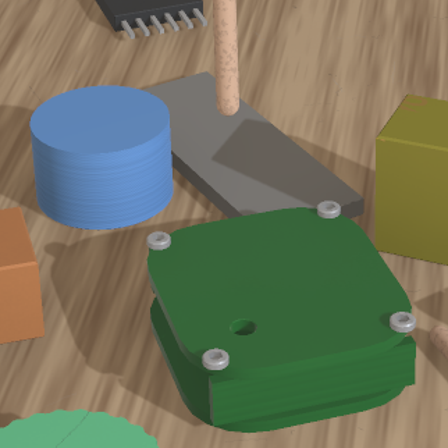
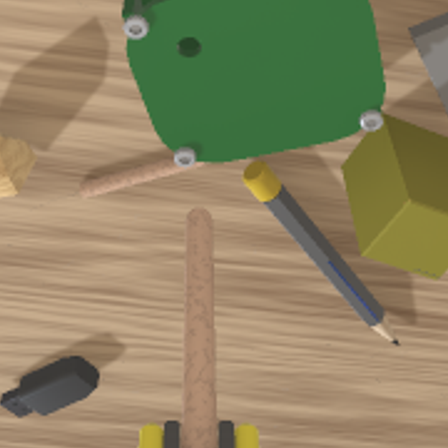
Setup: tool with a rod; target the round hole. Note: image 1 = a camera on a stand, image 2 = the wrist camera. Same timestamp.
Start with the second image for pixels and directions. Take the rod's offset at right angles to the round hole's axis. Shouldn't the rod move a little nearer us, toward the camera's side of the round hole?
No
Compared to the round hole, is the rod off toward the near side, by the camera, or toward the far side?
Toward the near side, 2 mm.
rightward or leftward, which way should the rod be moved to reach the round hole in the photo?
leftward
